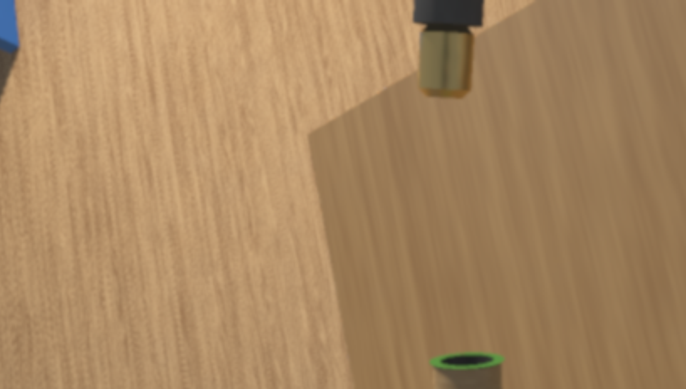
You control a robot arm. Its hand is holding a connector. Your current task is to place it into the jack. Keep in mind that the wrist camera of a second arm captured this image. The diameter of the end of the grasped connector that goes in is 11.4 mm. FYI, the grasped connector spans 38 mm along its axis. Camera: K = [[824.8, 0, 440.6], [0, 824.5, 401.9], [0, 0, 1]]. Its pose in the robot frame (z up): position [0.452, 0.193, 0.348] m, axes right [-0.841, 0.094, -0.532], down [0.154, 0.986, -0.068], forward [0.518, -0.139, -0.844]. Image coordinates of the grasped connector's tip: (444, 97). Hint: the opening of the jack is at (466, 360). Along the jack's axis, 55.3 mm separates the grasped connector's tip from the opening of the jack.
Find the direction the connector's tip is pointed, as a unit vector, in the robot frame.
[0.38, 0.86, -0.34]

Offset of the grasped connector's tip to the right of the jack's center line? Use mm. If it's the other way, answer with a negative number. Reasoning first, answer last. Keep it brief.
Tip at (444, 97), jack at (466, 360)
Gap along the axis ≈ 55.3 mm
Pushed straight in, it lands at (455, 354)
Its miss has a component of 10.7 px to the left
Scale that way ≈ 4.46 px/mm
Offset = 10.7 / 4.46 = 2.4 mm
Final answer: -2.4

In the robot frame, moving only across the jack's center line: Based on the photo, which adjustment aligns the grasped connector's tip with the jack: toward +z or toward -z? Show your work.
Move to the right ≈ 2.4 mm, along [-0.86, 0.05, -0.51]
Move away from the viewer ≈ -6.8 mm, along [0.45, -0.39, -0.80]
z: 2.4 × -0.51 + -6.8 × -0.8 = 4.2 mm
Final answer: +z

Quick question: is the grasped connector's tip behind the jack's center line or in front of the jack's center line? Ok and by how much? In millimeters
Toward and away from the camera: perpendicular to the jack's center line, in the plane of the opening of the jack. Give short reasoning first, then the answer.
Tip at (444, 97), jack at (466, 360)
Gap along the axis ≈ 55.3 mm
Pushed straight in, it lands at (455, 354)
Its miss has a component of 6.3 px away from the viewer
Scale that way ≈ 0.93 px/mm
Offset = 6.3 / 0.93 = 6.8 mm
Final answer: Behind, 6.8 mm

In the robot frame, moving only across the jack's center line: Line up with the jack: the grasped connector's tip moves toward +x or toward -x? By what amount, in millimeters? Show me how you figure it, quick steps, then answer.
Move to the right ≈ 2.4 mm, along [-0.86, 0.05, -0.51]
Move away from the viewer ≈ -6.8 mm, along [0.45, -0.39, -0.80]
x: 2.4 × -0.86 + -6.8 × 0.45 = -5.1 mm
Final answer: -x, 5.1 mm

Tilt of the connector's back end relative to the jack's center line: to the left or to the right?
Right

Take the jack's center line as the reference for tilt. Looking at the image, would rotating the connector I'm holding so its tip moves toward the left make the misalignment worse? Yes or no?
Yes

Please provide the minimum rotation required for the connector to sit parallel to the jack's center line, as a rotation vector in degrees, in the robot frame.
[3, 2, 8]

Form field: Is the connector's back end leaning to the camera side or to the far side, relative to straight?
The back end leans 6° to the camera side.

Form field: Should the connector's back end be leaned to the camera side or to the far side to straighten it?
The back end should be leaned 6° to the far side.

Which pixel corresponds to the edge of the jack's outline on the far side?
(466, 354)

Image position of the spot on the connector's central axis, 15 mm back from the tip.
(448, 19)

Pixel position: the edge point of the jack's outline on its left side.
(439, 361)
